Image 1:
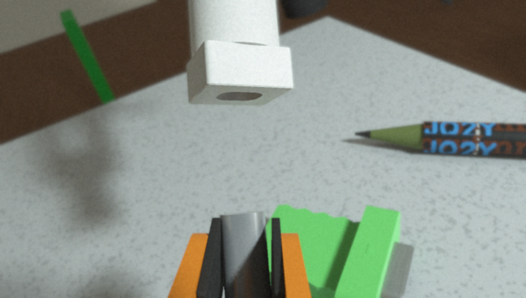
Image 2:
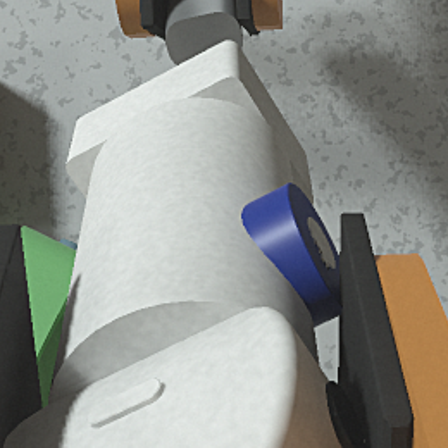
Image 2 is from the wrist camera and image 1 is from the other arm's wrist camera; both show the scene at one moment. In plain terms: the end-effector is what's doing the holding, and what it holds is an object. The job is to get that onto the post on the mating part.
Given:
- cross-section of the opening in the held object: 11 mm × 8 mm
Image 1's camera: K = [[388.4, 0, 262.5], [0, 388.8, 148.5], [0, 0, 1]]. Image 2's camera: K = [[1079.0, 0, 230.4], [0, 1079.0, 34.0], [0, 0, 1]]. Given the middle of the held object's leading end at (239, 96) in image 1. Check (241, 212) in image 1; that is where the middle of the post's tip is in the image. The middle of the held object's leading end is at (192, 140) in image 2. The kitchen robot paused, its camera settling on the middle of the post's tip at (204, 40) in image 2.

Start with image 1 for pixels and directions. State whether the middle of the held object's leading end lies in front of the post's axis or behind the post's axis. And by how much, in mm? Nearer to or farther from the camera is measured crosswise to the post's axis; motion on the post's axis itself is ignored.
0 mm

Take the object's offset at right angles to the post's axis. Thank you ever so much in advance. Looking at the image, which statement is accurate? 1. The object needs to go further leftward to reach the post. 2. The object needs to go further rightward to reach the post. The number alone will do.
1

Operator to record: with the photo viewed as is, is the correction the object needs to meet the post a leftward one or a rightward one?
Leftward

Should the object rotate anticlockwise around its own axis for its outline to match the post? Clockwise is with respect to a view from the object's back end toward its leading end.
No

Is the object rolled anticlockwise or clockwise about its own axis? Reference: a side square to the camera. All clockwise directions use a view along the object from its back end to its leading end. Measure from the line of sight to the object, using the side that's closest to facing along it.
Anticlockwise

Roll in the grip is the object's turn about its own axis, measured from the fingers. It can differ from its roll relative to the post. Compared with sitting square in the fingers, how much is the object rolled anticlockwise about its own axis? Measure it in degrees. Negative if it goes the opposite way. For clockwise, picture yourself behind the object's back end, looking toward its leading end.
28

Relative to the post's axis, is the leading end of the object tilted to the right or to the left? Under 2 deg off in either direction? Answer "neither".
neither
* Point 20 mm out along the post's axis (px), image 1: (235, 128)
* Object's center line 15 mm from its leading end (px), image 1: (234, 37)
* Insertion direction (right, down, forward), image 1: [0.08, 0.99, -0.11]
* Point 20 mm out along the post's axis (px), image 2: (203, 106)
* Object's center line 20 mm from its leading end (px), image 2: (189, 239)
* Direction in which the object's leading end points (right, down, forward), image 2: [-0.02, -0.39, 0.92]
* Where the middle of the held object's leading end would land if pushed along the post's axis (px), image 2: (194, 43)
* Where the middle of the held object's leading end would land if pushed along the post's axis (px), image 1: (247, 212)
